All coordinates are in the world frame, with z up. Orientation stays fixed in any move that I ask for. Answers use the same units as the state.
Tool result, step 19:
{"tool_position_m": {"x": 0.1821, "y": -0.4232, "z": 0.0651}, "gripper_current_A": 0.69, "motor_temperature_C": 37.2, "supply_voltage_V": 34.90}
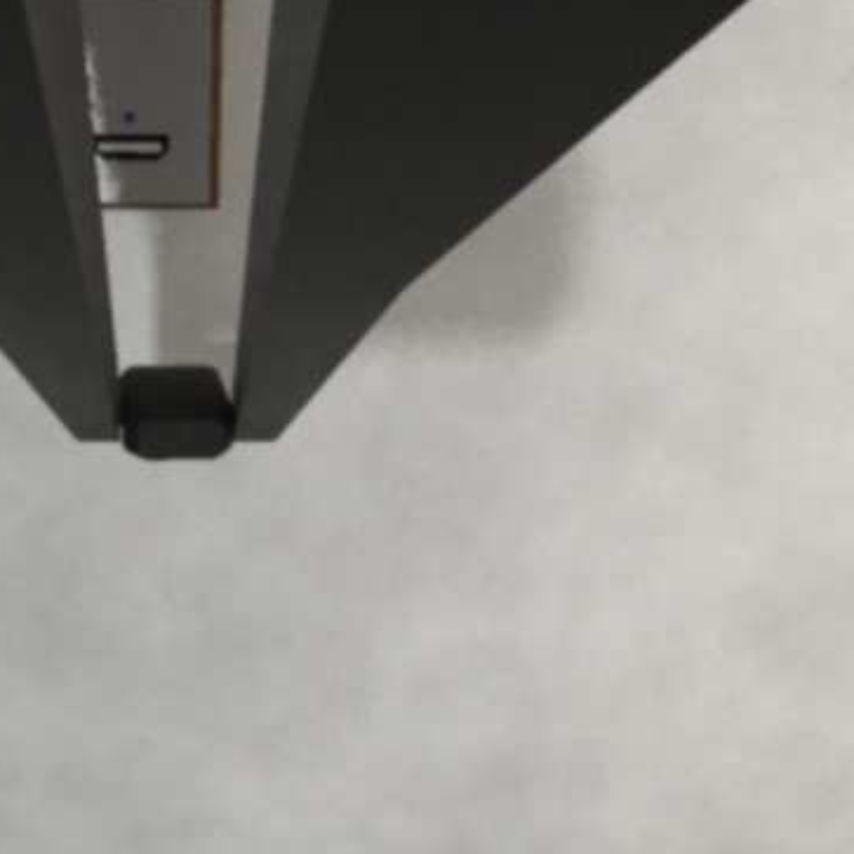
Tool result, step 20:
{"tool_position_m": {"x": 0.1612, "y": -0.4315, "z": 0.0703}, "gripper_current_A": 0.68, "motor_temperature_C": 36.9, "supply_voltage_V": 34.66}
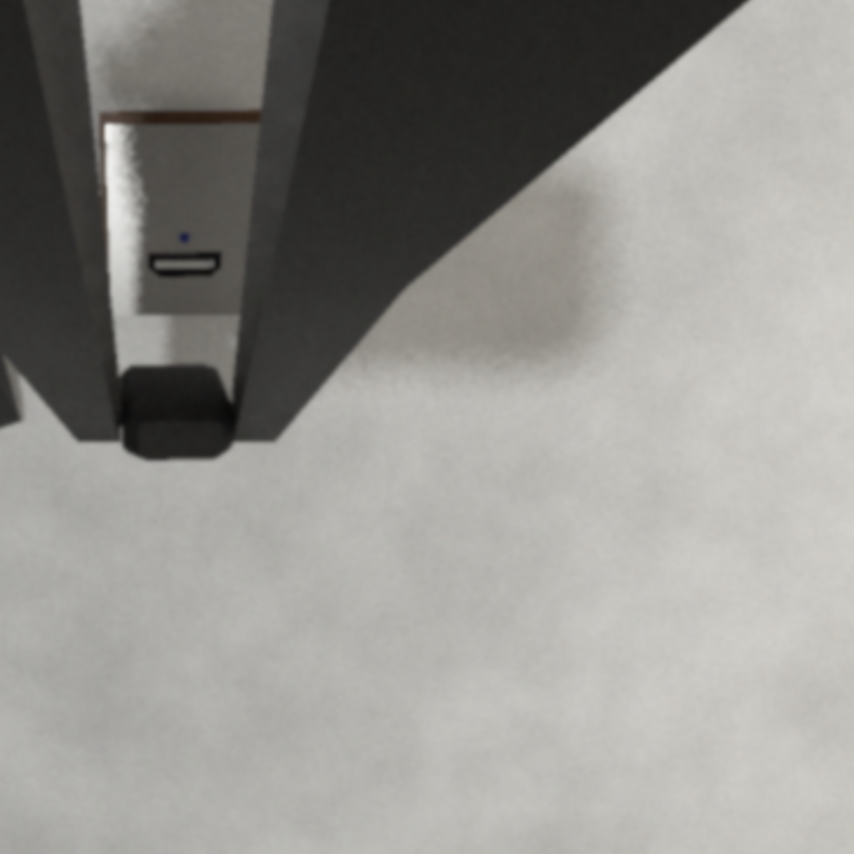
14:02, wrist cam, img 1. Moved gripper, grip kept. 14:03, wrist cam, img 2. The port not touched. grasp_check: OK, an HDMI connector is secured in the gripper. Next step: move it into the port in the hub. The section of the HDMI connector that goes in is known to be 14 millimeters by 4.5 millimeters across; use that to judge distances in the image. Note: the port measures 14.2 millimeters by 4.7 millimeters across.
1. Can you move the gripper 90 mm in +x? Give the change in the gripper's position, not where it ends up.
{"x": 0.0900, "y": 0.0000, "z": 0.0000}
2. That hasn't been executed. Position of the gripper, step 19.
{"x": 0.1821, "y": -0.4232, "z": 0.0651}
